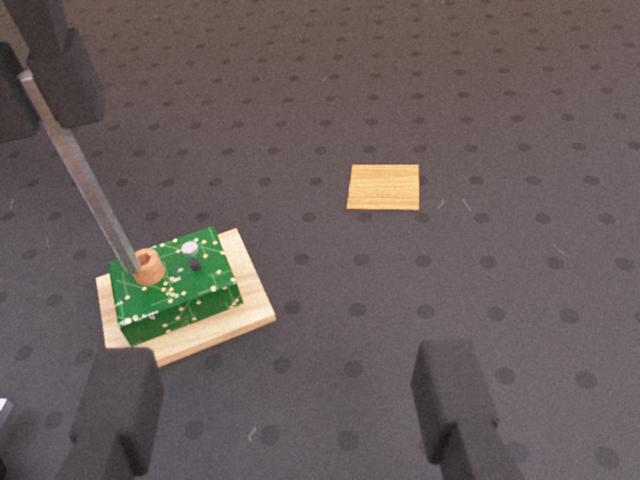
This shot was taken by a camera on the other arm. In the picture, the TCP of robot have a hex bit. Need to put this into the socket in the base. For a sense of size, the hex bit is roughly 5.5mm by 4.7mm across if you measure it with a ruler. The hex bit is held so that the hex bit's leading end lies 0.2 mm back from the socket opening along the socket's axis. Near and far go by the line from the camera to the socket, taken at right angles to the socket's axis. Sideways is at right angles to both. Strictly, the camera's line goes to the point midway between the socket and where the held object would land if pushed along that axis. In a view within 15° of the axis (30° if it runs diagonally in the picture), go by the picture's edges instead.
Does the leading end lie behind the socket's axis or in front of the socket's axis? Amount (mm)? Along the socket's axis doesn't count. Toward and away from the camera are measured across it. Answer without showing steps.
in front, 2.8 mm
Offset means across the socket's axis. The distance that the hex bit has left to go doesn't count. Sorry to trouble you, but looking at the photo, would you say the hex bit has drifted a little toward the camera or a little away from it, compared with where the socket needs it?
toward
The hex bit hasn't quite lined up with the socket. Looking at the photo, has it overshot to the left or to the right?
It has overshot to the left.
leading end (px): (134, 269)
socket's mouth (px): (142, 259)
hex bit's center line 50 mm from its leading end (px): (64, 141)
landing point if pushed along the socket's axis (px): (134, 270)
